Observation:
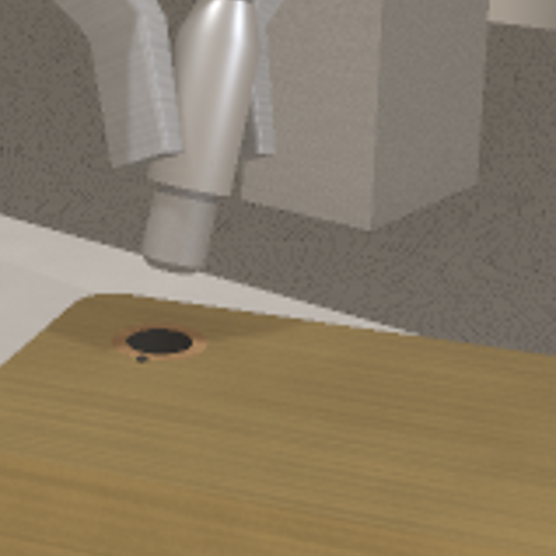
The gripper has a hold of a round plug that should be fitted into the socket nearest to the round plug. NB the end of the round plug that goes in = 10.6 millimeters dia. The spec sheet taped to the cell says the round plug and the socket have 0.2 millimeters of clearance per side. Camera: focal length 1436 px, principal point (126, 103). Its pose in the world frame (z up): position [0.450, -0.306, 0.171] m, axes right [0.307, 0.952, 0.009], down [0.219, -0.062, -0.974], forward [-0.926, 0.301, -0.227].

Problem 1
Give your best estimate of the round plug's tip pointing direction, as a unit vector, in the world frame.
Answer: [0.16, -0.26, -0.95]
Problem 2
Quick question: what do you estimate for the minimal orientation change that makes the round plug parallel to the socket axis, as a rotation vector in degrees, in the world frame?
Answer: [15, 9, 0]
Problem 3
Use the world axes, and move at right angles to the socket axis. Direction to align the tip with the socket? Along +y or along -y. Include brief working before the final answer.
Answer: Move right ≈ -1.6 mm, along [0.34, 0.94, 0.00]
Move to the far side ≈ -3.3 mm, along [-0.94, 0.34, 0.00]
y: -1.6 × 0.94 + -3.3 × 0.34 = -2.6 mm
Final answer: -y
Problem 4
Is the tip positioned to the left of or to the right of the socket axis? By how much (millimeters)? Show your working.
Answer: Tip at (170, 270), socket at (159, 341)
Gap along the axis ≈ 11.3 mm
Pushed straight in, it lands at (169, 334)
Its miss has a component of 9.6 px right
Scale that way ≈ 6.01 px/mm
Offset = 9.6 / 6.01 = 1.6 mm
Final answer: right, 1.6 mm
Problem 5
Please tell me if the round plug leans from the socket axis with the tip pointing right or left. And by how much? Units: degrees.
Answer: left, 11 degrees
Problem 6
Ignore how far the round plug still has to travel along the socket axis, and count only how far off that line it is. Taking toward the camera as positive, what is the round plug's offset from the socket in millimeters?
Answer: -3.3 mm
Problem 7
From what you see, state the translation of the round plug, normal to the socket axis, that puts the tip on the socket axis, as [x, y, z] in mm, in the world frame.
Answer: [2.6, -2.6, 0.0]
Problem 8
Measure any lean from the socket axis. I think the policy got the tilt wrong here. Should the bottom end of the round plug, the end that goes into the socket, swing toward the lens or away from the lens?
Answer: away
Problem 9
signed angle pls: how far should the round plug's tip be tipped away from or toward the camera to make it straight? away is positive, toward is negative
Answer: +14°
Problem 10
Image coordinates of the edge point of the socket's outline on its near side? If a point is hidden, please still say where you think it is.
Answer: (159, 354)
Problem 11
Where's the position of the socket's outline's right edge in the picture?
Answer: (192, 342)
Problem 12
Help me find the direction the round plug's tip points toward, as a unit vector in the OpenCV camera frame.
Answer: [-0.21, 0.98, -0.01]
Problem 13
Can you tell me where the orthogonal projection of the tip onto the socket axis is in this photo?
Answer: (160, 276)
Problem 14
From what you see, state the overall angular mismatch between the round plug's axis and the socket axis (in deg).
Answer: 18 degrees
